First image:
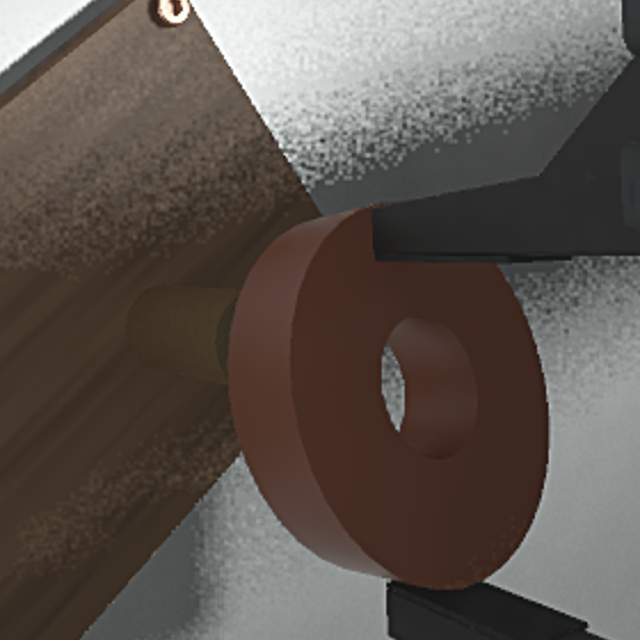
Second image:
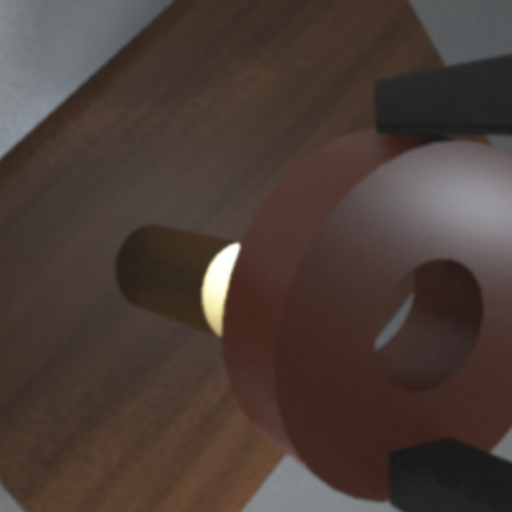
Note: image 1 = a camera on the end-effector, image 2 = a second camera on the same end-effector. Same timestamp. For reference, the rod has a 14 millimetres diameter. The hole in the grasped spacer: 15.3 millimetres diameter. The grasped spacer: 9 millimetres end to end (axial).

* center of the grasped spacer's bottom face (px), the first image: [360, 387]
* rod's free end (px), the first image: [255, 340]
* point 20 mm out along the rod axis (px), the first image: [377, 358]
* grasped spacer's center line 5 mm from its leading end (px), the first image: [398, 386]
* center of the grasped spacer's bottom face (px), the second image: [365, 295]
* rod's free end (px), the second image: [243, 293]
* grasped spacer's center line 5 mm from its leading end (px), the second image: [401, 312]
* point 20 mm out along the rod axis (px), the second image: [365, 328]
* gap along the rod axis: 18.8 mm
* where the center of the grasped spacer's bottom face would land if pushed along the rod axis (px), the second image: [251, 268]
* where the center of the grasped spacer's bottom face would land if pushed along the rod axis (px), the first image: [247, 365]

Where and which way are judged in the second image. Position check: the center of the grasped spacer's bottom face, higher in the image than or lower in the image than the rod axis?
higher

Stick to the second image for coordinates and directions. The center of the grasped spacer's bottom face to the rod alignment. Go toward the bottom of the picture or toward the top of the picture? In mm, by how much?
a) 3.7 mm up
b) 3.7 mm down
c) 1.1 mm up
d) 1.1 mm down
b

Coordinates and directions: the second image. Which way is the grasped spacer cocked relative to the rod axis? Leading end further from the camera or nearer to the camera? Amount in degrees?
0°
